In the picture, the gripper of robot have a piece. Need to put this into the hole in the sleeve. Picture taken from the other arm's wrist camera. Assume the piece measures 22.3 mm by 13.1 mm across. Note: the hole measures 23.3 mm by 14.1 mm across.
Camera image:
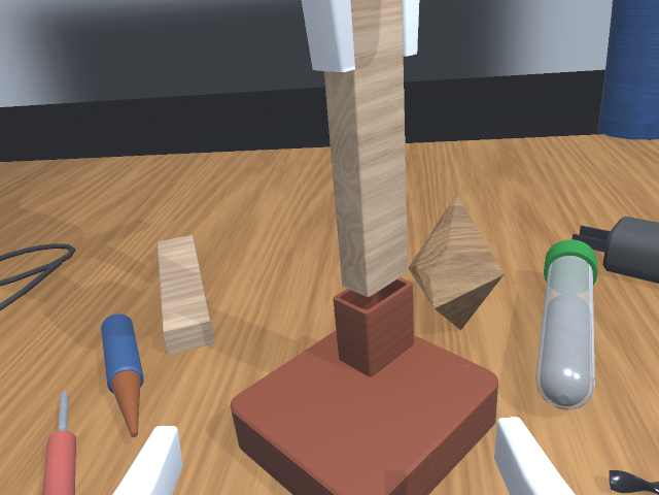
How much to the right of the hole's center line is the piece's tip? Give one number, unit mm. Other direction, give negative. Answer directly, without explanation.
1
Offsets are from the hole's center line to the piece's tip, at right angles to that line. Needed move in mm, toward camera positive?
-4 mm
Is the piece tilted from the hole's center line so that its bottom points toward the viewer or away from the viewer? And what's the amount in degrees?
0°
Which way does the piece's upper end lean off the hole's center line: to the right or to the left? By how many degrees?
0°
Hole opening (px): (373, 290)
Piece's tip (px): (375, 278)
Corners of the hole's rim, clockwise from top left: (338, 297), (379, 272), (407, 283), (366, 310)
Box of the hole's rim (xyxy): [338, 272, 407, 310]
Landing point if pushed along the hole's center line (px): (376, 295)
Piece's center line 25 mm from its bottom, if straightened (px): (372, 215)
